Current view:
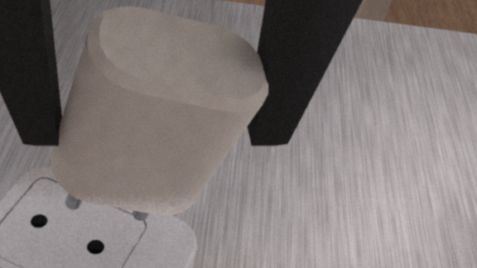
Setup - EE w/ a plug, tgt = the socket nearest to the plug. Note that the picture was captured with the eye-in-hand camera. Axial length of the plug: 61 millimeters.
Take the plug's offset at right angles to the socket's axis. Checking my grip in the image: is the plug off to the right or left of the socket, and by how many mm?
Right, 11.3 mm
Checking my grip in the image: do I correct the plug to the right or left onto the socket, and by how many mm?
Left, 11.3 mm
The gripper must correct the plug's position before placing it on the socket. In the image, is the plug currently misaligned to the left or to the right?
To the right
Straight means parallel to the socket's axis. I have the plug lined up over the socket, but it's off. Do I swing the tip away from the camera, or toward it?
Toward the camera.
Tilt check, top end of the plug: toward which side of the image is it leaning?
Right
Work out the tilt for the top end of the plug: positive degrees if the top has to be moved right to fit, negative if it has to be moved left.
-14°
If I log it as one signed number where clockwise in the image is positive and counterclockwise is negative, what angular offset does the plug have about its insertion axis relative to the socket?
-27°
